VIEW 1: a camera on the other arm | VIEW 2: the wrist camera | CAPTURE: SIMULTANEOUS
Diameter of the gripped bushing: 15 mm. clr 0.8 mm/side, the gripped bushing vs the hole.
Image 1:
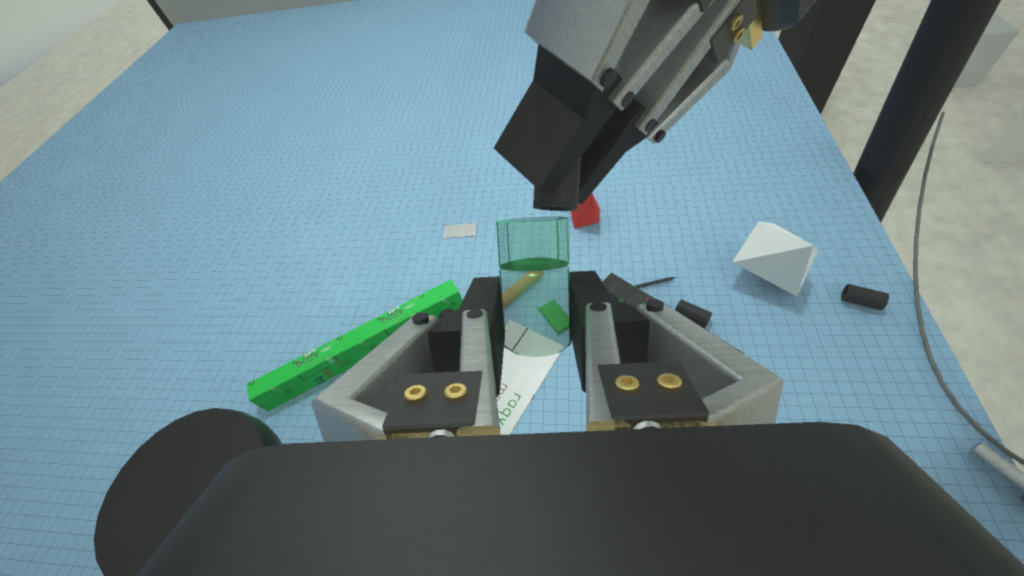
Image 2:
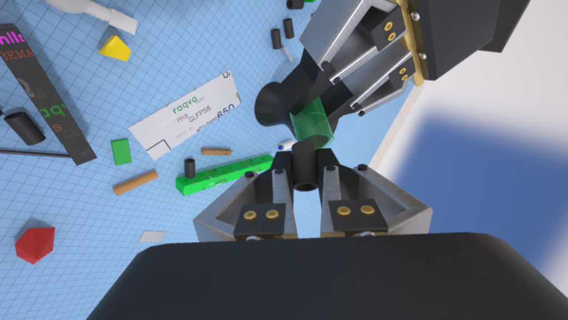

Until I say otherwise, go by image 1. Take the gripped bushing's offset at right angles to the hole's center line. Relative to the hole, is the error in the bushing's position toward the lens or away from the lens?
Away from the lens
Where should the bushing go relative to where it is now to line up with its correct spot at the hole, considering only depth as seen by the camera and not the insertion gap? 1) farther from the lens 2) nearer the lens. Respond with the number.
2
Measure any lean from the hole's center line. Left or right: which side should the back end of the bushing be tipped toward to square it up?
Left
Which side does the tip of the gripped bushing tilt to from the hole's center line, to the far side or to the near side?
Near side
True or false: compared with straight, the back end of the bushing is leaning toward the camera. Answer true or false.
false
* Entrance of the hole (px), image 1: x=531, y=219
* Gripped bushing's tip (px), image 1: x=554, y=208
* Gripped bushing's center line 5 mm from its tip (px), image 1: x=555, y=193
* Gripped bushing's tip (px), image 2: x=303, y=147
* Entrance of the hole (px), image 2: x=316, y=143
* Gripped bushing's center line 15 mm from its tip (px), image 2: x=304, y=168
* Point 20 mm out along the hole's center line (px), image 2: x=324, y=170
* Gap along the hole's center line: 2.7 mm
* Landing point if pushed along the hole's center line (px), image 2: x=302, y=143
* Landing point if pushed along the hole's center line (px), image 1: x=555, y=216
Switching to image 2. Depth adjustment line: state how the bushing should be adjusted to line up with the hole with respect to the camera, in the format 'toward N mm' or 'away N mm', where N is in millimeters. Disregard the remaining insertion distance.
away 5.0 mm
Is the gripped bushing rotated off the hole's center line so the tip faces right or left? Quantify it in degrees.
Right, 10°
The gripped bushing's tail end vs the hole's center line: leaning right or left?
Left
